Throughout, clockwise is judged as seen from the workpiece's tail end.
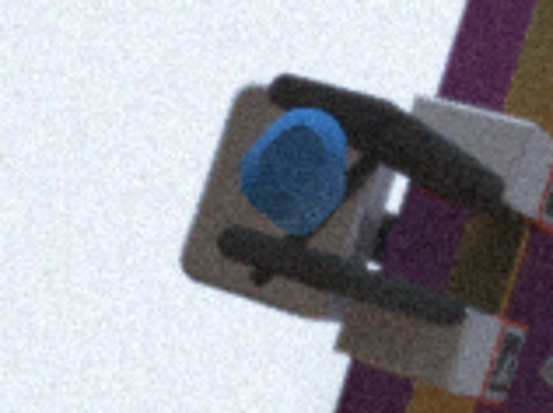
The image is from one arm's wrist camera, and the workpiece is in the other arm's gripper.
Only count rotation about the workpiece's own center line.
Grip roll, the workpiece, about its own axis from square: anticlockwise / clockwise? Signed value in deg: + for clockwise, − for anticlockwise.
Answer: -26
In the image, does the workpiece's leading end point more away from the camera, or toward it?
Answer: Toward
